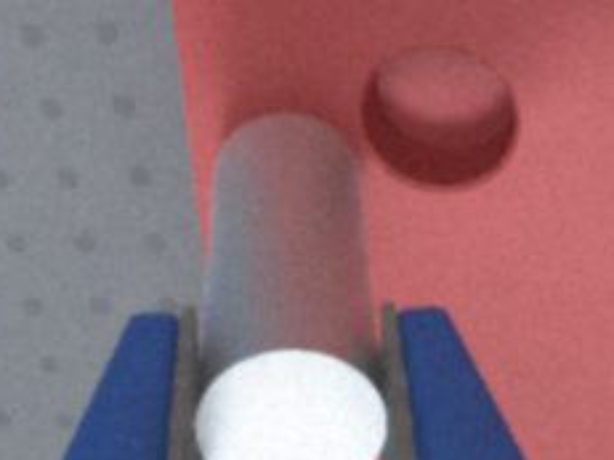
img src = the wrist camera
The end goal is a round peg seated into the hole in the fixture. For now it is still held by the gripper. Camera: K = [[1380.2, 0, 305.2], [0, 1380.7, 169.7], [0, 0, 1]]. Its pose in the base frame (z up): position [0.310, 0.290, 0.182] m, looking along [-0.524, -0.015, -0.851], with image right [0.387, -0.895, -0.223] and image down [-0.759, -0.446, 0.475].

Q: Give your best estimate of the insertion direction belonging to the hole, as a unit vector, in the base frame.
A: [0.00, 0.00, -1.00]
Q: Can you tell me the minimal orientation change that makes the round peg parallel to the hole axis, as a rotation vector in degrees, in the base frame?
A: [-13, -5, 0]
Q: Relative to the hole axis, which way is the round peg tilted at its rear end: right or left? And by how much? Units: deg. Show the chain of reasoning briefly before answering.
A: Tip at [285, 177]
50 mm back along its center line: [290, 426]
If it were straight, that would be at [169, 414]
The difference has a component of 116.8 px right
At about 9.9 px/mm, that's 116.8 / 9.9 = 11.8 mm
Its rear end leans asin(11.8 / 50) = 14° that way, so its tip points left
Answer: Right, 14°
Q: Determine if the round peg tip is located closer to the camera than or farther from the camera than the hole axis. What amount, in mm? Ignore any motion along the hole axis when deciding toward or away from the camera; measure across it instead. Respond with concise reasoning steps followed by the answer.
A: Tip at [285, 177], hole at [436, 120]
Gap along the axis ≈ 3.8 mm
Pushed straight in, it lands at [292, 164]
Its miss has a component of 94.5 px farther from the camera
Scale that way ≈ 6.61 px/mm
Offset = 94.5 / 6.61 = 14.3 mm
Answer: Farther, 14.3 mm
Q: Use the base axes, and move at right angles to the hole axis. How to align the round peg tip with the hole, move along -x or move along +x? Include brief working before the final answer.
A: Move right ≈ 15.5 mm, along [0.09, -1.00, 0.00]
Move farther from the camera ≈ -14.3 mm, along [-1.00, -0.09, 0.00]
x: 15.5 × 0.09 + -14.3 × -1.0 = 15.7 mm
Answer: +x
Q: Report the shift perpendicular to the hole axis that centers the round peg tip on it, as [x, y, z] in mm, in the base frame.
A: [15.6, -14.1, 0.0]
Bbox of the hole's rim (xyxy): [360, 50, 514, 188]
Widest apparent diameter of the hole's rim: 155 px
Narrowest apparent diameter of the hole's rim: 136 px
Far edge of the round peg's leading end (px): [264, 236]
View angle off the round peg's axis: 30°
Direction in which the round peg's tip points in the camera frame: [-0.02, -0.50, 0.87]
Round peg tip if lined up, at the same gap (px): [432, 134]
